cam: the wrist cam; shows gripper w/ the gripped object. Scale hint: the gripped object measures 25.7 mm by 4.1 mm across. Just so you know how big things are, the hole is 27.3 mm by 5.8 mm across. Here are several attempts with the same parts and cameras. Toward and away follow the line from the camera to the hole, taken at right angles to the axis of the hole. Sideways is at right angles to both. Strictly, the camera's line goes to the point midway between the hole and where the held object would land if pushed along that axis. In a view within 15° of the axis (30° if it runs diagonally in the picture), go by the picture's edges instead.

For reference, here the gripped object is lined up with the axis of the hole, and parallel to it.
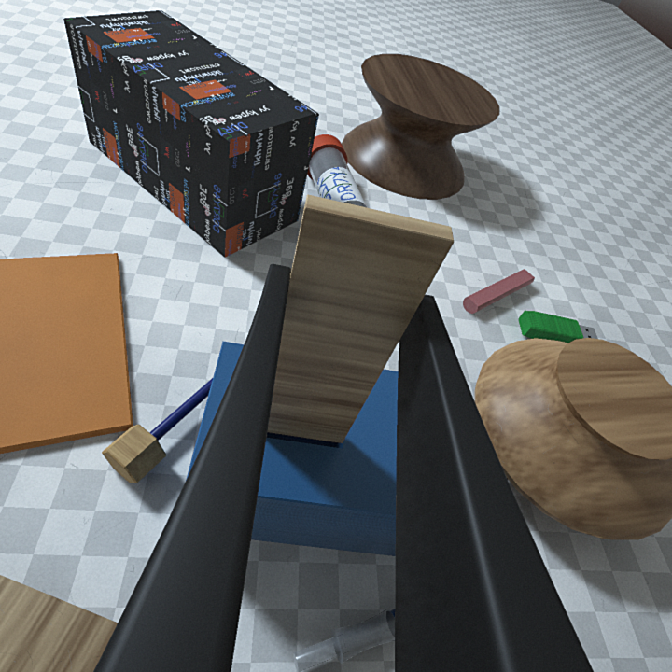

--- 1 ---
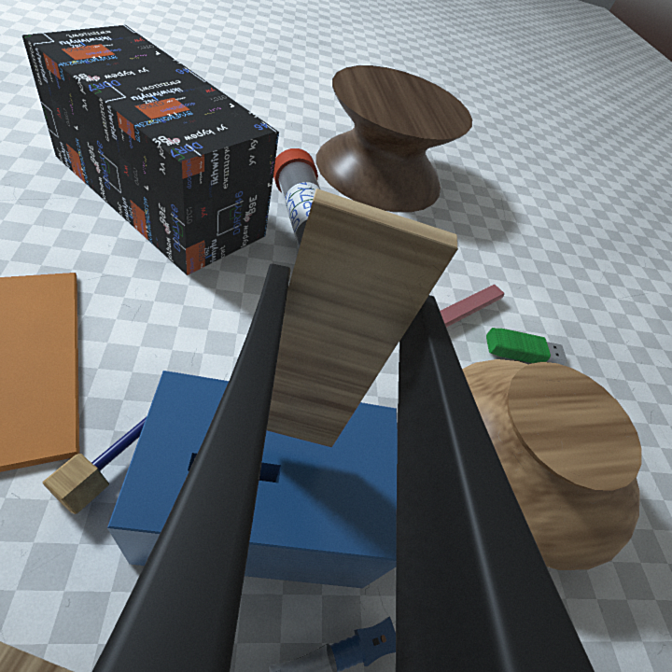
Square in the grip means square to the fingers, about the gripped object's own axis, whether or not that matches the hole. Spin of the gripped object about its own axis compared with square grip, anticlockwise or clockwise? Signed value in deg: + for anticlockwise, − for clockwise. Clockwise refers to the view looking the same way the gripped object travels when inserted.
-5.3
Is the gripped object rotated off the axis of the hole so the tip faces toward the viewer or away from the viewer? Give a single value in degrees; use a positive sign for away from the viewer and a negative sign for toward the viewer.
-0.7
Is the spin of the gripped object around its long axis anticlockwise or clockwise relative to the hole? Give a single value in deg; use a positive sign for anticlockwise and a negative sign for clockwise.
-5.3
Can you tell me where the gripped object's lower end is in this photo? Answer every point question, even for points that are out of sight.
(292, 431)

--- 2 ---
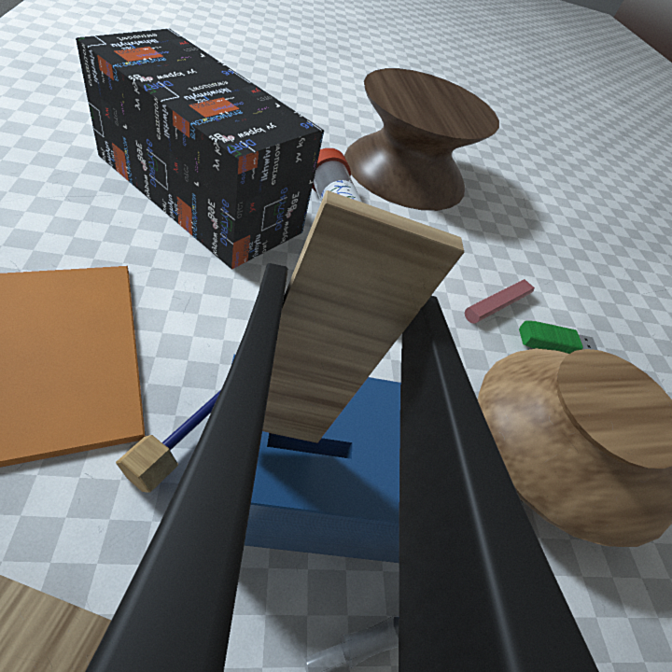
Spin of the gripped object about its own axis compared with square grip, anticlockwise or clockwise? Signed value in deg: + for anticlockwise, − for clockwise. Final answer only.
0.0
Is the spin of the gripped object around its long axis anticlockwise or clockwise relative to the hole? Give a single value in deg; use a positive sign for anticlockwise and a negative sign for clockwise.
0.0
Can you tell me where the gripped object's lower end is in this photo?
(277, 428)

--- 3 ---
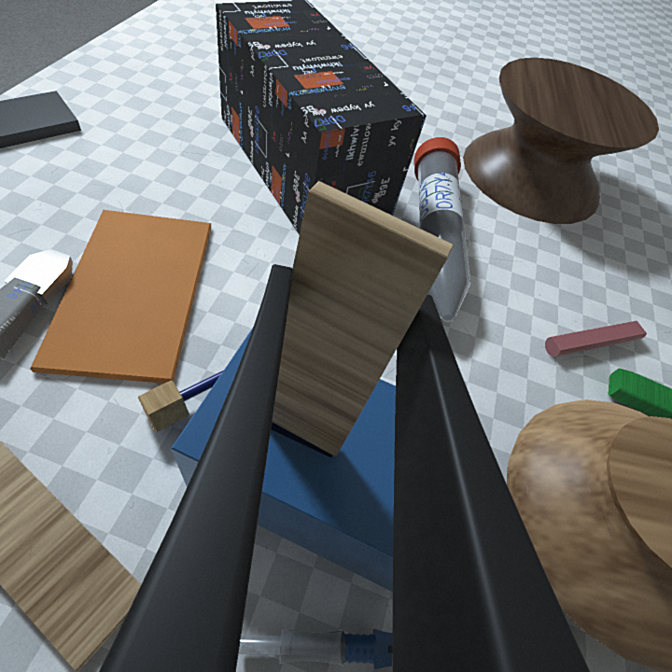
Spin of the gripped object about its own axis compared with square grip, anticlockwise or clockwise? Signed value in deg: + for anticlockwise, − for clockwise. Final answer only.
-22.1
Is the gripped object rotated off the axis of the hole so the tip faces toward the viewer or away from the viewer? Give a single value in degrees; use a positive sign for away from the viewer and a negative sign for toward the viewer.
-4.9
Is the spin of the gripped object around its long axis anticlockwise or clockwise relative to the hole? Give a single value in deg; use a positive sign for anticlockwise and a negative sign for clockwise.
-3.1
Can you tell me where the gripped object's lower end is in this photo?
(301, 431)

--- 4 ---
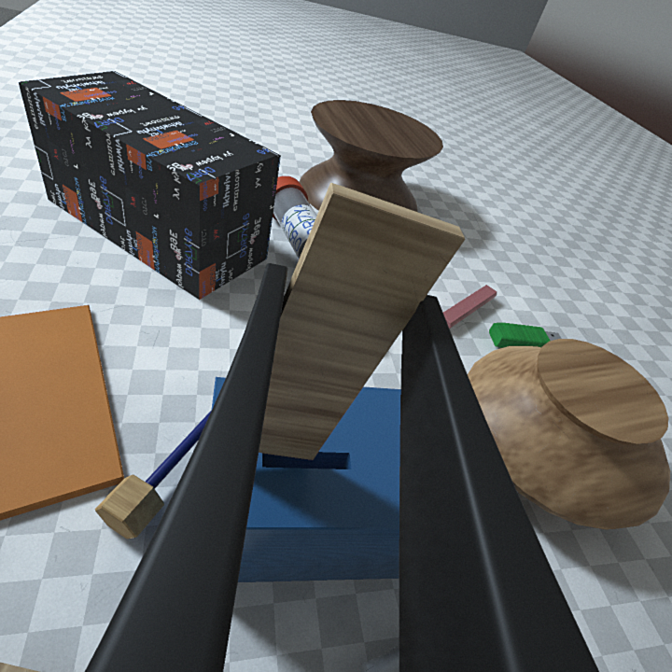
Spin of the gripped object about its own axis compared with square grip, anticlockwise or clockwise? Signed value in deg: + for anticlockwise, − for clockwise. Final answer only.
5.5
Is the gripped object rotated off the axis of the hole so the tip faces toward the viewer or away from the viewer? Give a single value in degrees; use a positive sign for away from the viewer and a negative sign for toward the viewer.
-2.5
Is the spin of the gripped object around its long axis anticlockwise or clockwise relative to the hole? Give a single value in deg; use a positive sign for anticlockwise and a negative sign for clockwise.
-1.0
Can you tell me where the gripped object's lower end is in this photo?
(270, 448)

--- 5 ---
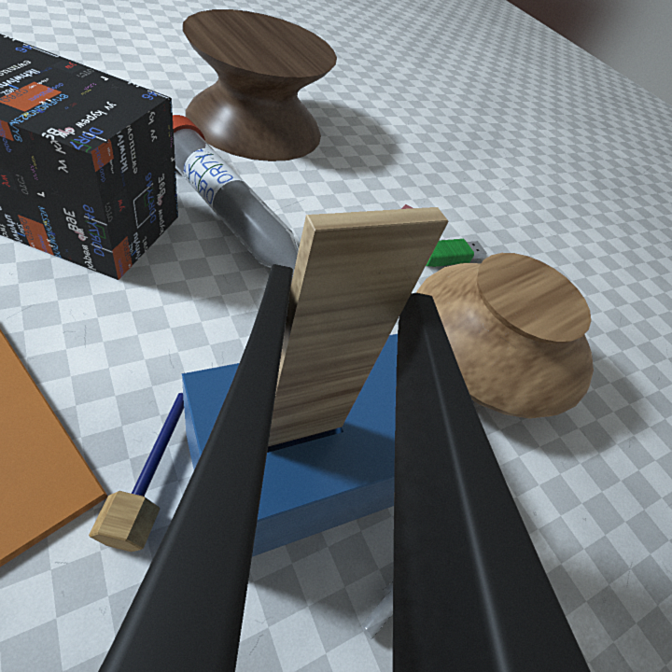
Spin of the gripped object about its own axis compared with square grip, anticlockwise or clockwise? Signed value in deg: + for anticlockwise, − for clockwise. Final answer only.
24.6
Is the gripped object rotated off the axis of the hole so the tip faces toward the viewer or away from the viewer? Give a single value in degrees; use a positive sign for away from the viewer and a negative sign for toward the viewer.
0.0
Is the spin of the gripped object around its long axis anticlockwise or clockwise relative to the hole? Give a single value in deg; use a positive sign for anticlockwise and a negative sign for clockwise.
0.0
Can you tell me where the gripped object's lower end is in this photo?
(301, 431)

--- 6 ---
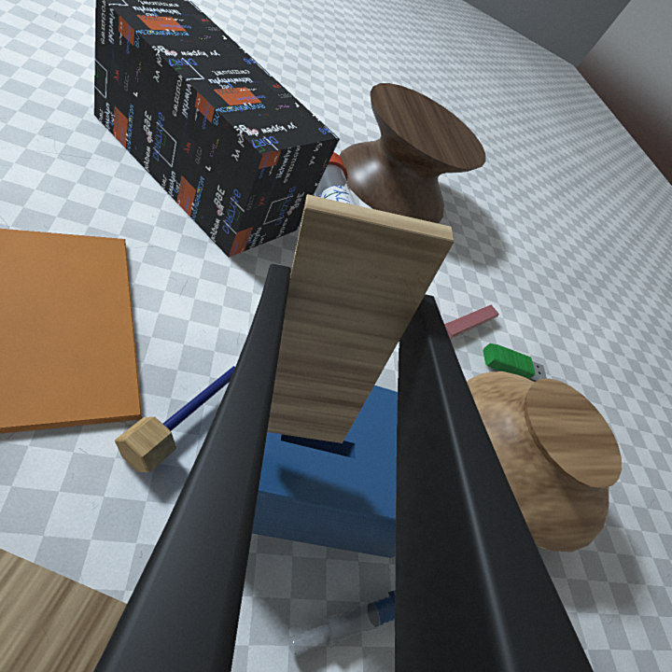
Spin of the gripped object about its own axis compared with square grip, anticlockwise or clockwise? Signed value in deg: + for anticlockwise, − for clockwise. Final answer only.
0.0
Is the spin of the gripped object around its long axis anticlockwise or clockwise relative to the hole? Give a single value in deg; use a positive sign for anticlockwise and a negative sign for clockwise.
0.2
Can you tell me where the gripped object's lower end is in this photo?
(301, 431)

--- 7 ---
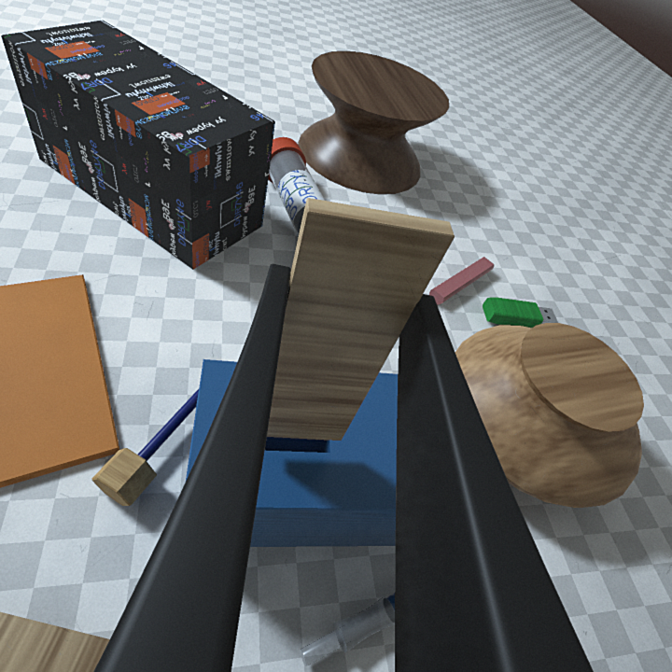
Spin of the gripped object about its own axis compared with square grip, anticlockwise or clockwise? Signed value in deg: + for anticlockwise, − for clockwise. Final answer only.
5.9
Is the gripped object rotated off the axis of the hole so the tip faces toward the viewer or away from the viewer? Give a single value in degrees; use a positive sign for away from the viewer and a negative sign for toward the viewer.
-0.6
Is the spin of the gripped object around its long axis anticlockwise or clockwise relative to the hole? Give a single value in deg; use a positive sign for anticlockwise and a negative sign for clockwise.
-0.5
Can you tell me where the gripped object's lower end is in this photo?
(299, 432)
